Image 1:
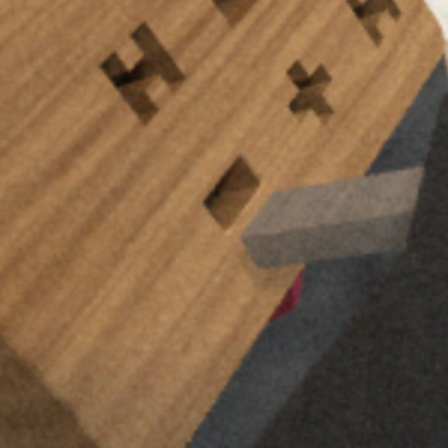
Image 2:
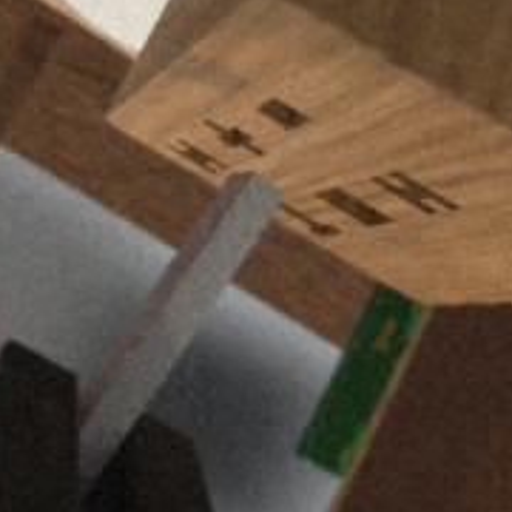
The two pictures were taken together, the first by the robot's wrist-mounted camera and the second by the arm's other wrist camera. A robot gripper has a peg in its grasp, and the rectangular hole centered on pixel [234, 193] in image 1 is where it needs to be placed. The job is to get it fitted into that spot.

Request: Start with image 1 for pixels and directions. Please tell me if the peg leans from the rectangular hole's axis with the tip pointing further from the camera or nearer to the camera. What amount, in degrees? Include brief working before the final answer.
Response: If it were straight, the peg would be seen about 45° from end-on
It's seen about 51° from end-on
Its back end leans 51 - 45 = 6° further from the camera, so its tip points nearer to the camera
Answer: nearer, 6°

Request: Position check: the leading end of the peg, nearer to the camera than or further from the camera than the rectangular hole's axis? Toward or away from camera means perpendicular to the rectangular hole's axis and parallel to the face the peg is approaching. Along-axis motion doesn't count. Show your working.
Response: Image 1: tip at [266, 229], rectangular hole at [234, 193]
Image 2: tip at [258, 183], rectangular hole at [281, 115]
Let g be the gap along the axis, d the offset away from image 1's camera, and s the offset downward in image 1
s ≈ 4.5 mm
In image 1 it looks 2.5 mm out along the axis: 0.69 g + 0.72 d - 0.01 s = 2.5
In image 2 it looks 7.3 mm out along the axis: 0.96 g + 0.2 d - 0.21 s = 7.3
Solving: g = 9.8 mm, d = -5.9 mm
Answer: nearer

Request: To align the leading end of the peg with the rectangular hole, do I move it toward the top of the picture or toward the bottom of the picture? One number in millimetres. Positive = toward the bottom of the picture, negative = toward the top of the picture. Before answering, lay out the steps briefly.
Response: Tip at [266, 229], rectangular hole at [234, 193]
Gap along the axis ≈ 9.8 mm
Pushed straight in, it lands at [201, 243]
Its miss has a component of 42.0 px toward the bottom of the picture
Scale that way ≈ 9.3 px/mm
Offset = 42.0 / 9.3 = 4.5 mm
Answer: -4.5
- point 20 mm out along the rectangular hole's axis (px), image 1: [369, 161]
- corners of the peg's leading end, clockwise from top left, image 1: [275, 190], [292, 222], [257, 270], [239, 237]
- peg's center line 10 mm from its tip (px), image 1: [346, 217]
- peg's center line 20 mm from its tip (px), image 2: [148, 346]
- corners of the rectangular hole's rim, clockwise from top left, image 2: [252, 110], [275, 98], [311, 119], [287, 130]
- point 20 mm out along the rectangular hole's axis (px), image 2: [197, 276]
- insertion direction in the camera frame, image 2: [0.47, -0.86, 0.19]
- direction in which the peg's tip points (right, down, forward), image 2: [0.56, -0.82, 0.14]
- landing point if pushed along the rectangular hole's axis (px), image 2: [300, 101]

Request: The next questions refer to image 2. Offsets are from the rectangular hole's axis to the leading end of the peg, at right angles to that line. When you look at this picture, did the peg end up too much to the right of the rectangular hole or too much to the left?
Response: right
